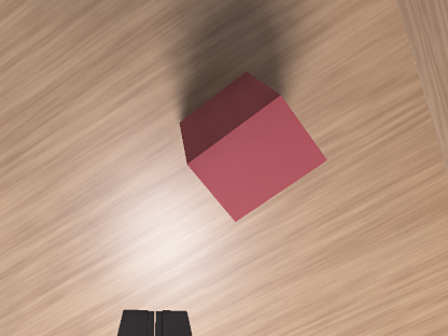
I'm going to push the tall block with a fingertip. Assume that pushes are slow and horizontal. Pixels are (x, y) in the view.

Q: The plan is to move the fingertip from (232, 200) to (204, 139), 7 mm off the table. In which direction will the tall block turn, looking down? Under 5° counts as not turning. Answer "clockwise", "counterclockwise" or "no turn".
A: clockwise

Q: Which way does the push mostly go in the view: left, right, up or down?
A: up
